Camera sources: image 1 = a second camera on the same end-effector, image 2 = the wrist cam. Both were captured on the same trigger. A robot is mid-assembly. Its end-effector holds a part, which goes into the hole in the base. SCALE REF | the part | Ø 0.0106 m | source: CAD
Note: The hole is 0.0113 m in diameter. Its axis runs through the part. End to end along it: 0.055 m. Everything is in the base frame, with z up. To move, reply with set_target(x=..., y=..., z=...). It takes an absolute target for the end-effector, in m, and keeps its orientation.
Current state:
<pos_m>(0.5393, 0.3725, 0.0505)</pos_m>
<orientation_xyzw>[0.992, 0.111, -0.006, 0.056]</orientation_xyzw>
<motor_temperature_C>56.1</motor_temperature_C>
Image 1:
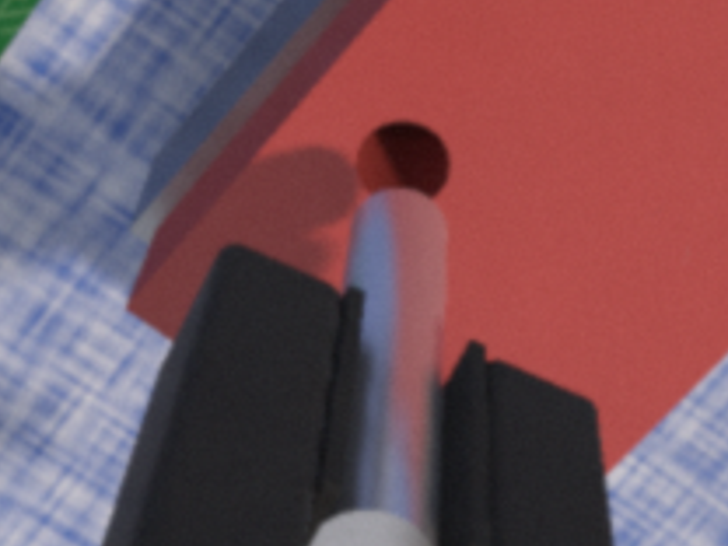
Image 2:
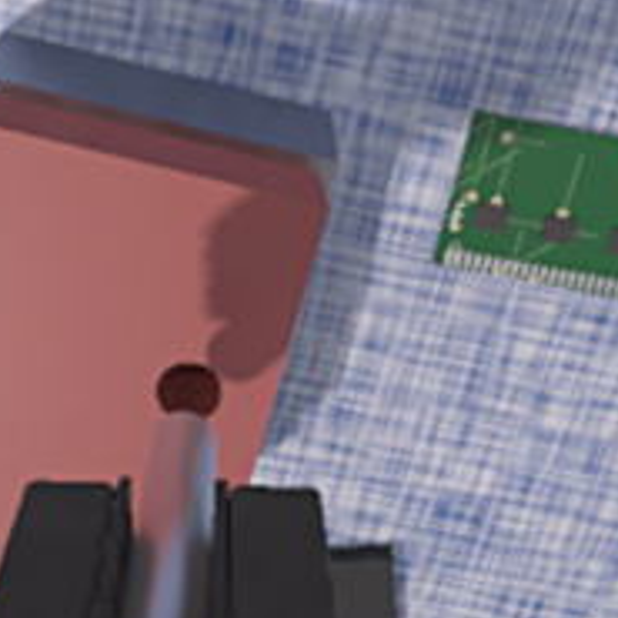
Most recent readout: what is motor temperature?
56.1 C
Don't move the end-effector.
set_target(x=0.5393, y=0.3725, z=0.0505)
